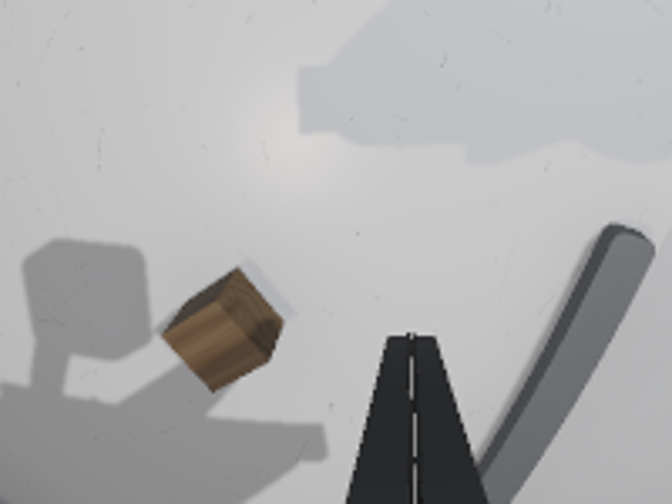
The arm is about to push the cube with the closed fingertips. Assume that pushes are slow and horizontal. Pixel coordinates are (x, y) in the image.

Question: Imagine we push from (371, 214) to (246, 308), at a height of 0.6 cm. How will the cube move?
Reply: It slides along with almost no turn.
